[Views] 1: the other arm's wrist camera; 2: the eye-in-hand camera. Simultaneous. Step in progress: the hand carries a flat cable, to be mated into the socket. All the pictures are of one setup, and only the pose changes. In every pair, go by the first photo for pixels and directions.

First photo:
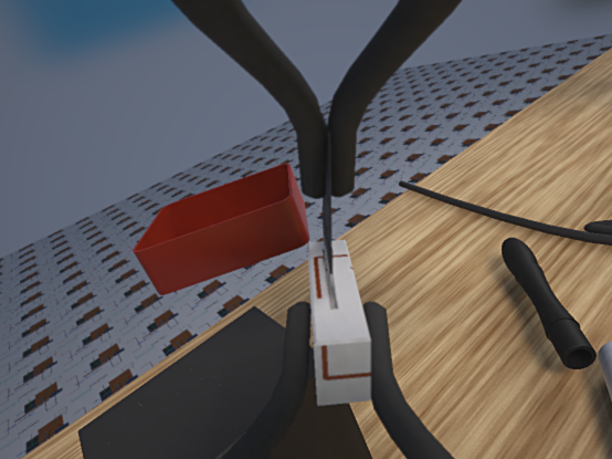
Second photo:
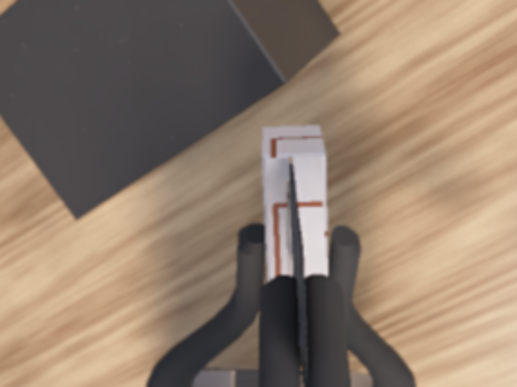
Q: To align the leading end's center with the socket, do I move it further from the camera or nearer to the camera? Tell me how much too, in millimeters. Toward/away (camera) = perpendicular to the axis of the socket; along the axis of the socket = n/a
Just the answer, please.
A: Nearer, 5.3 mm

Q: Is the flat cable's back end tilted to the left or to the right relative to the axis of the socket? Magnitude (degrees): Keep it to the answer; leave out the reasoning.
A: Right, 1 deg

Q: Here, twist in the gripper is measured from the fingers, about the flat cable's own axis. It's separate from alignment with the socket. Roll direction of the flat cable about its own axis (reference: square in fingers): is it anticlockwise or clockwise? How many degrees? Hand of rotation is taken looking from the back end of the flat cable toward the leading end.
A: 0 deg

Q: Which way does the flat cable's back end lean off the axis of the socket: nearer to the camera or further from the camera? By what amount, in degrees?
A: Further, 1 deg

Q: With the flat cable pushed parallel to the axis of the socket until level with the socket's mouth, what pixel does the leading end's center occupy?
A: (327, 263)

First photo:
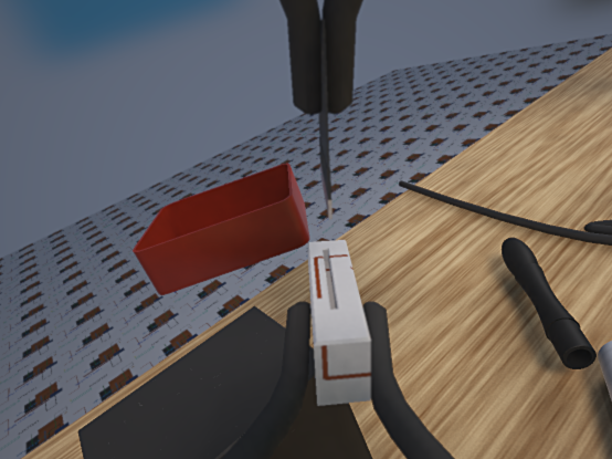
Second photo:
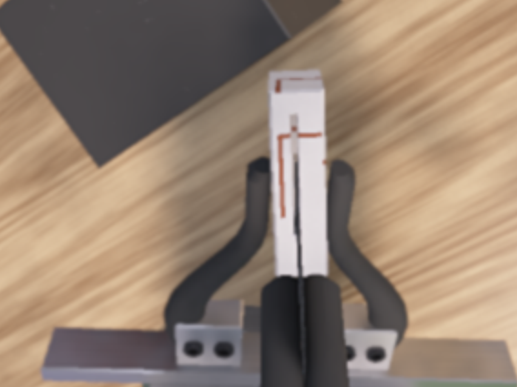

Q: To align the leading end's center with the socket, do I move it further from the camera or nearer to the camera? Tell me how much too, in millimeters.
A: 0.0 mm

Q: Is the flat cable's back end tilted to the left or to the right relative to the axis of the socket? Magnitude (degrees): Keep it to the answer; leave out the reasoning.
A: 0 deg

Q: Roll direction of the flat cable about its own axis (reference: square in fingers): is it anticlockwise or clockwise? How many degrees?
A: 0 deg

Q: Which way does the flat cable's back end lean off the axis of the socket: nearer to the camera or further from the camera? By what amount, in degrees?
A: 0 deg

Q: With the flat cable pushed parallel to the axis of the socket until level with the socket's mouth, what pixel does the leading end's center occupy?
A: (329, 274)

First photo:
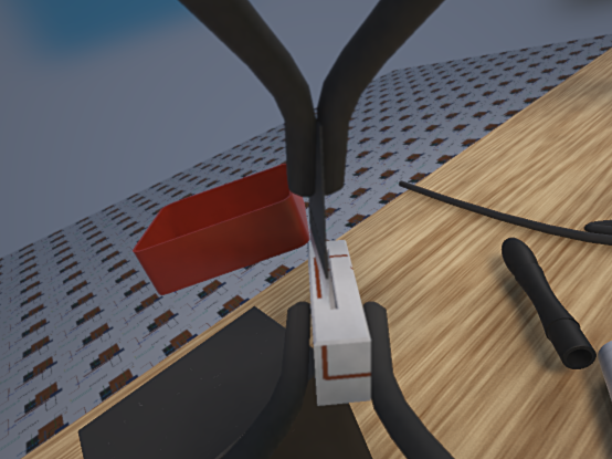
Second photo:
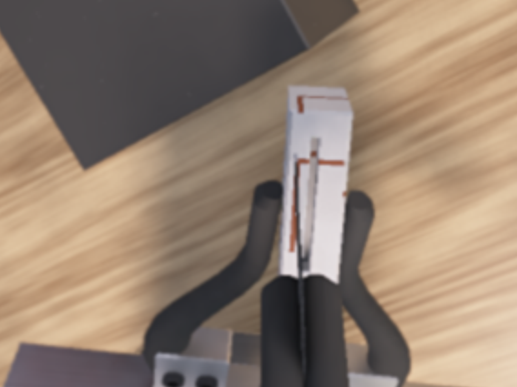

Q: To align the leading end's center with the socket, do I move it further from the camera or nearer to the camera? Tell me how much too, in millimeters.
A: Further, 1.2 mm

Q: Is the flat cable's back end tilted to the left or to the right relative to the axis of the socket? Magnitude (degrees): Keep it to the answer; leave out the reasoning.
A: 0 deg

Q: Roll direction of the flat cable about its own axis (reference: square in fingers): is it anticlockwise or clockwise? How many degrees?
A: 0 deg

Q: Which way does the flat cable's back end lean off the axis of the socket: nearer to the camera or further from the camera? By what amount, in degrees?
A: 0 deg

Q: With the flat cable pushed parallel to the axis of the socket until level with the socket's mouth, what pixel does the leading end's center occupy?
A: (319, 278)

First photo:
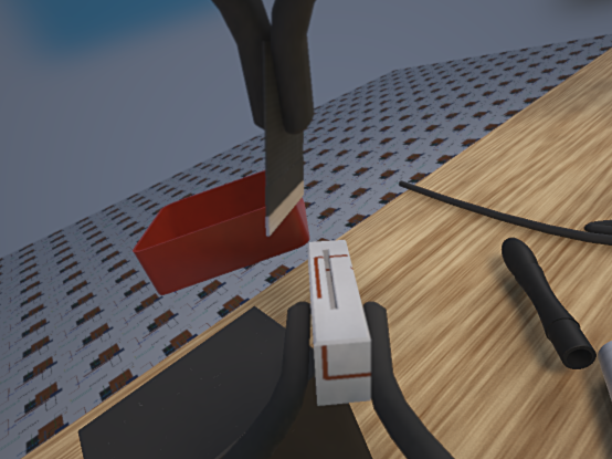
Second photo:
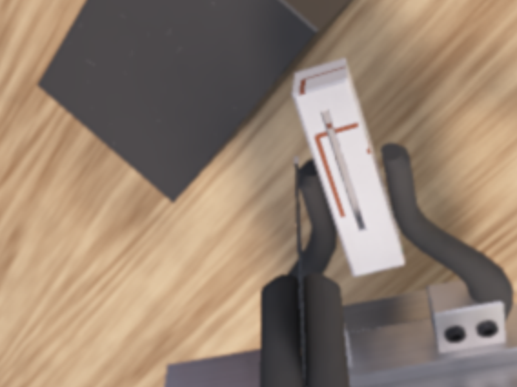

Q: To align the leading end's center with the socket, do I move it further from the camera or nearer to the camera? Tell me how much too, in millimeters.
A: Further, 0.2 mm

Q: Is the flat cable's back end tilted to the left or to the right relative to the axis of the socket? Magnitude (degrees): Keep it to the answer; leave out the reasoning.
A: Right, 4 deg

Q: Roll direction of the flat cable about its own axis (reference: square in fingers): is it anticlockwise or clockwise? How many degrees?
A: 0 deg

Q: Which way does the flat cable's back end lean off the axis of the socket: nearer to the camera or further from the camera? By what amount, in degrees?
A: Further, 2 deg

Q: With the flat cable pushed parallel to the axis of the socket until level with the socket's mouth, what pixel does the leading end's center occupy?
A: (292, 277)

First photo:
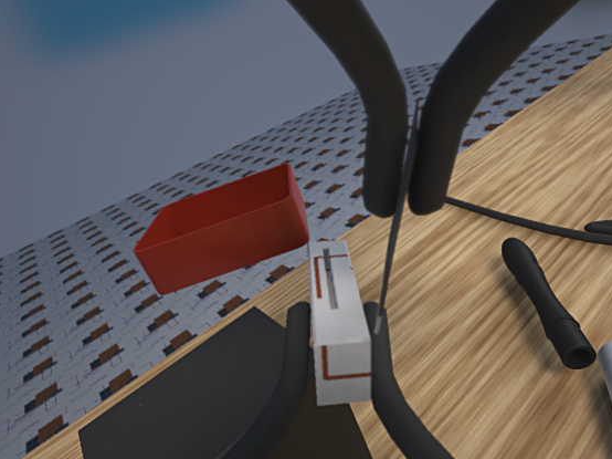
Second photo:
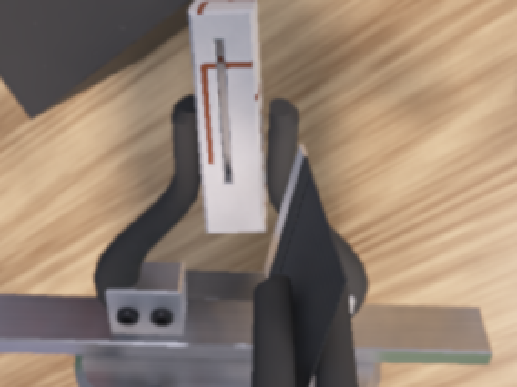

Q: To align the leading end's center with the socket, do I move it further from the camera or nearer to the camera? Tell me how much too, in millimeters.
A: Further, 14.4 mm

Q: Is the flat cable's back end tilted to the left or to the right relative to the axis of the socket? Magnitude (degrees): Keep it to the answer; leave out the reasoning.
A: Right, 8 deg

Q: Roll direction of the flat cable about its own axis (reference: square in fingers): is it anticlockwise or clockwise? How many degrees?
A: Clockwise, 16 deg

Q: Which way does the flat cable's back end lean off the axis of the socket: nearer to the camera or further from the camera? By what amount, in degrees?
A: Nearer, 5 deg

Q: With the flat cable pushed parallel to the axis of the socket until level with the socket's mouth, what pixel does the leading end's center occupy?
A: (382, 311)

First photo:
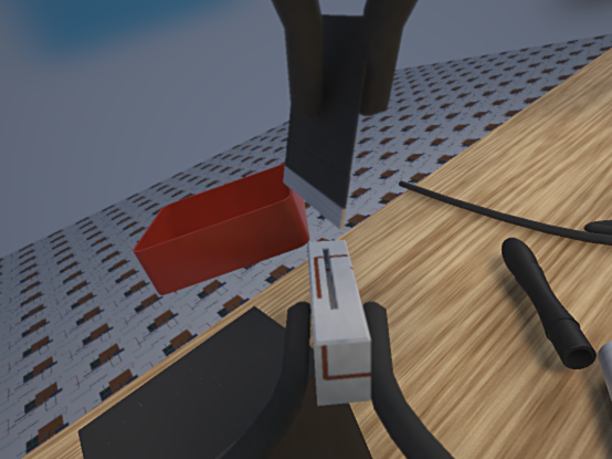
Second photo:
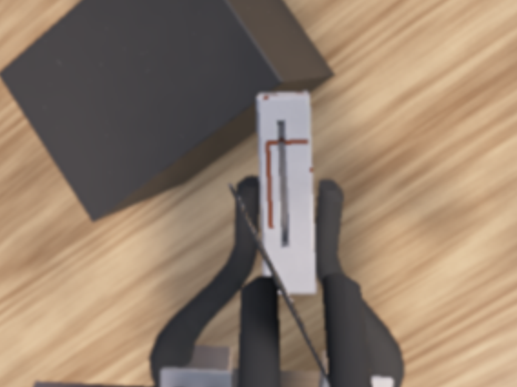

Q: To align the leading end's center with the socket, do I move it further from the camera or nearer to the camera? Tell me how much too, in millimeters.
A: Further, 7.1 mm

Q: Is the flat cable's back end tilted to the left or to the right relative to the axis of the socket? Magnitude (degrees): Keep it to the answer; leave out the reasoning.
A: Right, 9 deg

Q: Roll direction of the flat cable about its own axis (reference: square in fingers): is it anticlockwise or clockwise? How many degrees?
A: Anticlockwise, 24 deg

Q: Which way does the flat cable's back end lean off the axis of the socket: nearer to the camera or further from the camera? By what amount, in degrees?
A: Further, 1 deg

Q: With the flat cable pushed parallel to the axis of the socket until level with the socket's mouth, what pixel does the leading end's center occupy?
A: (314, 292)
